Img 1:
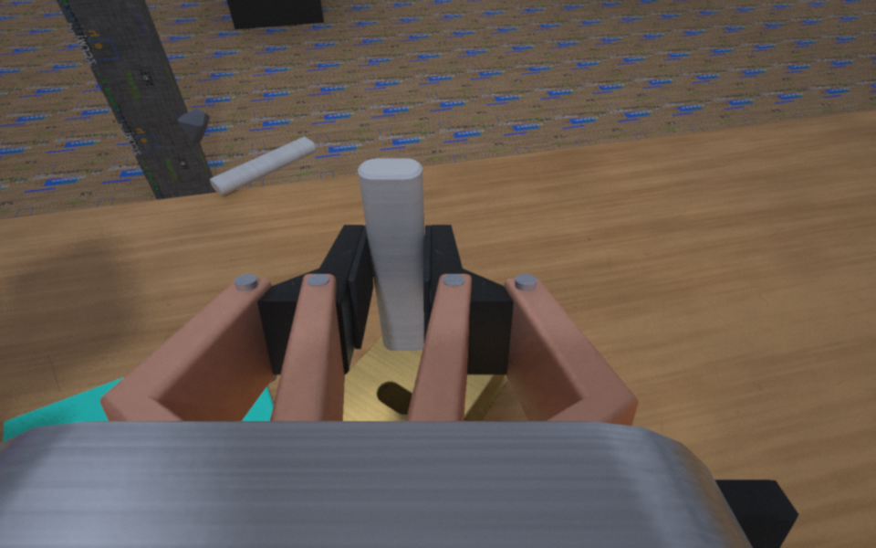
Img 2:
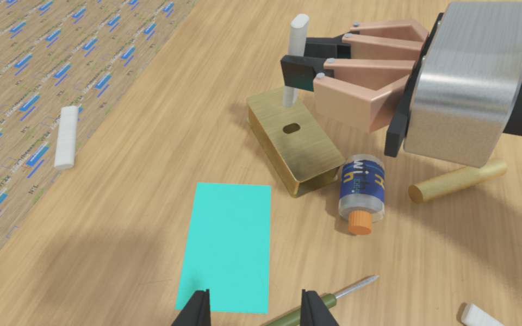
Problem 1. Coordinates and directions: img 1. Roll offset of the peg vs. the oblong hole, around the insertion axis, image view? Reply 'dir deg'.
ccw 35
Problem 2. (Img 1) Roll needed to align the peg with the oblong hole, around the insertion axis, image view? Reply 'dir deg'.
cw 35
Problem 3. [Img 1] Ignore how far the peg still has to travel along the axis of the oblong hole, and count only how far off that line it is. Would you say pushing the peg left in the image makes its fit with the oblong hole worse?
No
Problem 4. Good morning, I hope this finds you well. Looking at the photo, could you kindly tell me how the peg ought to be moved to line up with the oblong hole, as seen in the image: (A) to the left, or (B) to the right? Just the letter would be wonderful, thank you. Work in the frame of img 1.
A
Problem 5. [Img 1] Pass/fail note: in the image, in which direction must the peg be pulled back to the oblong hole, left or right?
Left
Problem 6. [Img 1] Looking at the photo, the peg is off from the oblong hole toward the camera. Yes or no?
No
